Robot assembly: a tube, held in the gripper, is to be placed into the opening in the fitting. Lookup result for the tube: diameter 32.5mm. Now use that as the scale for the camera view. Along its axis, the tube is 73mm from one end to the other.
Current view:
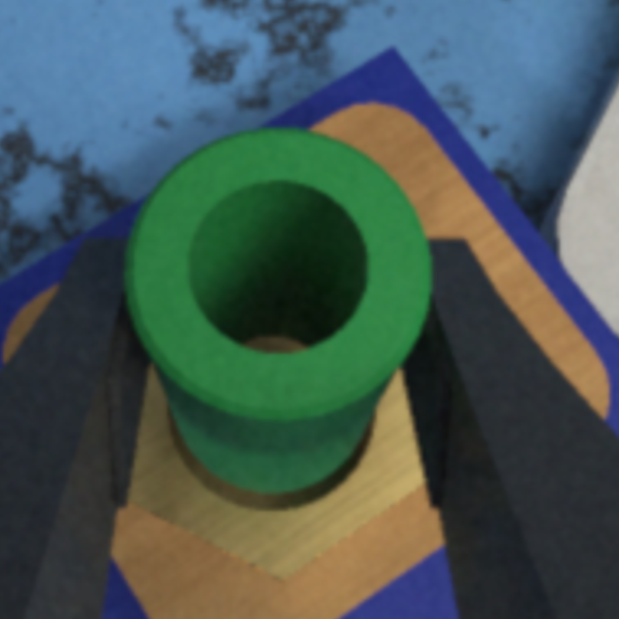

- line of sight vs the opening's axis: 10°
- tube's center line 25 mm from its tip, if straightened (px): (273, 361)
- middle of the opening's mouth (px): (271, 404)

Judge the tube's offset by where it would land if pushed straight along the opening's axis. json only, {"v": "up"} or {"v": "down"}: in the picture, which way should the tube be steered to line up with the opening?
{"v": "down"}

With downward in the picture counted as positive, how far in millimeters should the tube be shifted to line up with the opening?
+1 mm
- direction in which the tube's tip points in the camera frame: [0.00, 0.30, 0.95]
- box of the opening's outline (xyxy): [167, 303, 376, 511]
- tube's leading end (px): (271, 393)
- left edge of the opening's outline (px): (167, 404)
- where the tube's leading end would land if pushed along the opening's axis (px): (271, 397)

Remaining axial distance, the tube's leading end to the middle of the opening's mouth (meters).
Can't tell exactly from nearly end-on: roughly 0.000 to 0.015 m. A side view would settle it.
